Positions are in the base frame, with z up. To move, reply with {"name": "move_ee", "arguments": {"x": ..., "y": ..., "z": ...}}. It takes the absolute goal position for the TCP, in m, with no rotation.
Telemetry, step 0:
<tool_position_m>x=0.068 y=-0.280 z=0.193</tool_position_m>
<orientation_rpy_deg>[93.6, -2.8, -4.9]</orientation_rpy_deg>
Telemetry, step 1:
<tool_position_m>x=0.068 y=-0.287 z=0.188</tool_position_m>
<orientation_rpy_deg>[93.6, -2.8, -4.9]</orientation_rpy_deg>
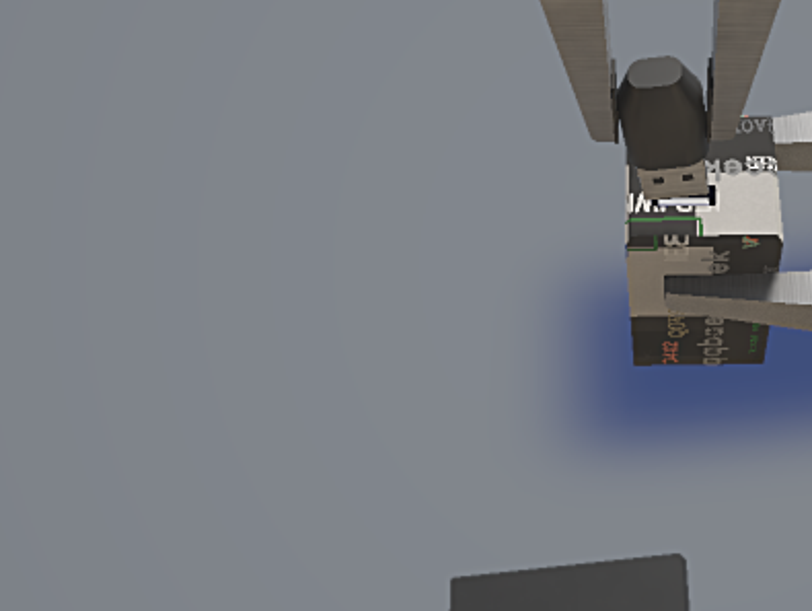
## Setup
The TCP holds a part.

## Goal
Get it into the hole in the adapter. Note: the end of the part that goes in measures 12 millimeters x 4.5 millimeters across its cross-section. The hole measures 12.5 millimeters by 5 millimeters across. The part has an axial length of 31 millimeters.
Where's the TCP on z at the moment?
0.188 m
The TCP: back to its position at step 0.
{"name": "move_ee", "arguments": {"x": 0.068, "y": -0.280, "z": 0.193}}
